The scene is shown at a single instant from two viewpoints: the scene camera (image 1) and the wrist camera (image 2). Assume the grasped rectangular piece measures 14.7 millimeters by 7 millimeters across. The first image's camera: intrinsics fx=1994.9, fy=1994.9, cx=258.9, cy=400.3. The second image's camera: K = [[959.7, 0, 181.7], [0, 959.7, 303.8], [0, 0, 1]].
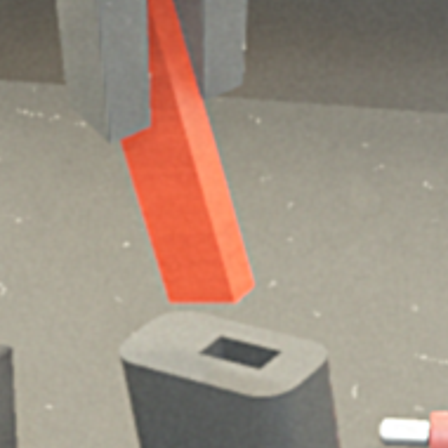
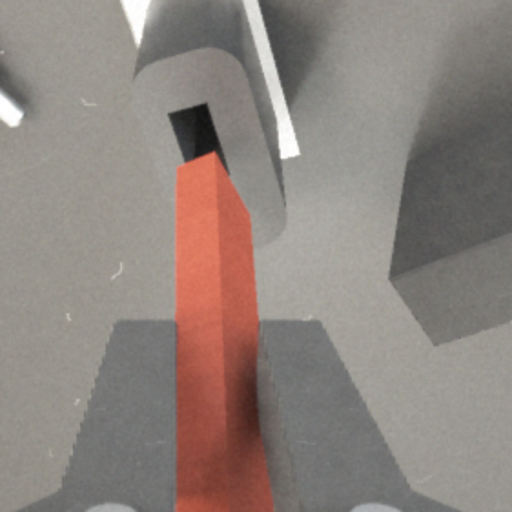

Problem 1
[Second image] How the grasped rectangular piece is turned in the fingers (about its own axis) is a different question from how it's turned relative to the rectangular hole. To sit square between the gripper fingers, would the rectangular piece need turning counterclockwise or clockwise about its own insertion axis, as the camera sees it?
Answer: Clockwise
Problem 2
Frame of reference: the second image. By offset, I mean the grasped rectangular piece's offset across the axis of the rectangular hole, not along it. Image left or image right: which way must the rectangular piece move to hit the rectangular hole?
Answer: Image left
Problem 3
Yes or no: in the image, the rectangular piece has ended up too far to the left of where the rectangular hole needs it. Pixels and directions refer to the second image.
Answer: No
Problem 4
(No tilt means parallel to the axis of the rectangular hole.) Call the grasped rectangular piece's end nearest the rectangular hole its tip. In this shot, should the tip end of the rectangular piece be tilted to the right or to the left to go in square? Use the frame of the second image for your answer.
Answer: It should be tilted to the right.
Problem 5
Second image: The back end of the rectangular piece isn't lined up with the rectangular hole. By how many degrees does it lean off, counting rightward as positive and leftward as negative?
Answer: +2°
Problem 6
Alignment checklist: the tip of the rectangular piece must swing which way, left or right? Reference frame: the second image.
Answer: right
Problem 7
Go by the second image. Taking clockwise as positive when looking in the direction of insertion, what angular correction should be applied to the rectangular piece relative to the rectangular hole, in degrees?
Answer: 8°
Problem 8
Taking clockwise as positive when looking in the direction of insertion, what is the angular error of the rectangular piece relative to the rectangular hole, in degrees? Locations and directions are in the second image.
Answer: -8°
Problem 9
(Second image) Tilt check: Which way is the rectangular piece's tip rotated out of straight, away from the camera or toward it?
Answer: The tip is rotated 8° toward the camera.
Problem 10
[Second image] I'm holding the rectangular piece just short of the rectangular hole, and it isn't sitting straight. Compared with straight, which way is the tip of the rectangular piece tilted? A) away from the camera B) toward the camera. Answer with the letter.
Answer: B
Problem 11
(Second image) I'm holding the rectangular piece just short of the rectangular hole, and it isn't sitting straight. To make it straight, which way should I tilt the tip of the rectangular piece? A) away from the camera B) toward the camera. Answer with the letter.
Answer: A
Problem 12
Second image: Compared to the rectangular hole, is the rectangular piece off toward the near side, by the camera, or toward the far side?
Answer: Toward the far side, 2.0 mm.
